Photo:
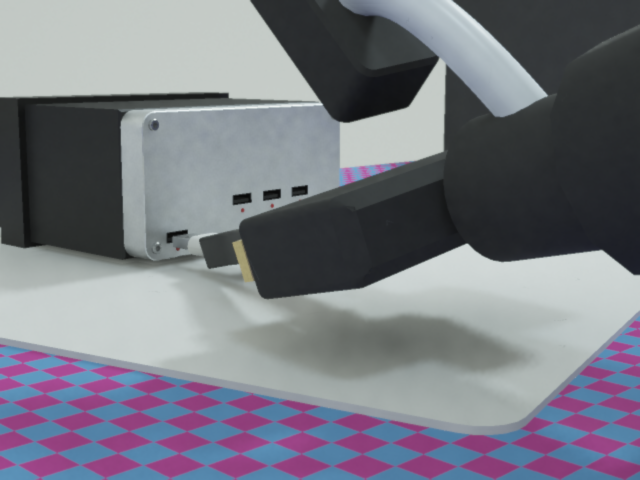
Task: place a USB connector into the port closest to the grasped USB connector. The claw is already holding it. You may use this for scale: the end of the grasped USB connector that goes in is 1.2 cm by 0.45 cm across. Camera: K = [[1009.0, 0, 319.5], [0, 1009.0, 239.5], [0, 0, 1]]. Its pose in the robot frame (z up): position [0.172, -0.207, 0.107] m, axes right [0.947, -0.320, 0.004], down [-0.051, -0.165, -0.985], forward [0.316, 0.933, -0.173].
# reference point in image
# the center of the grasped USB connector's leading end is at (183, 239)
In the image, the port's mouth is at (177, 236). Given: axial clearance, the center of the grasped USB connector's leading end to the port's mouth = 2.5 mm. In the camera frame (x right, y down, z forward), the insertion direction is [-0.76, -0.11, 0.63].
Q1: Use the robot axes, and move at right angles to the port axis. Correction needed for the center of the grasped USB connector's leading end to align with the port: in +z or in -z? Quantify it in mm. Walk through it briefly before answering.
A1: Move down in the image ≈ -1.1 mm, along [-0.21, -0.13, -0.97]
Move away from the camera ≈ -1.2 mm, along [0.83, 0.50, -0.25]
z: -1.1 × -0.97 + -1.2 × -0.25 = 1.4 mm
Answer: 1.4 mm +z
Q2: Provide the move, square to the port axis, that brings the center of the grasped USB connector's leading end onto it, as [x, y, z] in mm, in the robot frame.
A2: [-0.8, -0.5, 1.3]
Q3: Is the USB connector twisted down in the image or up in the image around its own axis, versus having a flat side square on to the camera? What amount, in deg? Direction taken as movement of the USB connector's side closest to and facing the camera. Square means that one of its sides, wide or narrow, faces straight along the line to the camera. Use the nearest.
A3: 15 degrees down
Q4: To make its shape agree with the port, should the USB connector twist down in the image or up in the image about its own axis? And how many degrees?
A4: 0 degrees
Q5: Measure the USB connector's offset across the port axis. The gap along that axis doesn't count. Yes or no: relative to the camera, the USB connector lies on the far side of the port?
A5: Yes
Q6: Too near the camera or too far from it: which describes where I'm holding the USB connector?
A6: Too far from it.
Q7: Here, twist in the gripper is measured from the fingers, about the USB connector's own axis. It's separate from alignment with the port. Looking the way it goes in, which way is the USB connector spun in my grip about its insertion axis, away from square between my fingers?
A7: Clockwise
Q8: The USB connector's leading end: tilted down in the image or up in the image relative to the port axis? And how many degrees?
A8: 0 degrees
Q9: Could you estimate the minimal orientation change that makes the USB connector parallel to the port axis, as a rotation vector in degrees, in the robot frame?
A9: [0, 0, 0]
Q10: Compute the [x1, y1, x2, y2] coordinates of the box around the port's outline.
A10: [166, 229, 188, 243]
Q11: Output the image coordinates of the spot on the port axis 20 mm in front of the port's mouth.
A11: (210, 241)
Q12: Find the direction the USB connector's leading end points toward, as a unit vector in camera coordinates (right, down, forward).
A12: [-0.76, -0.12, 0.63]
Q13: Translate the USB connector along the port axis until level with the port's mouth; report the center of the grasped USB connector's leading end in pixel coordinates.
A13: (178, 239)
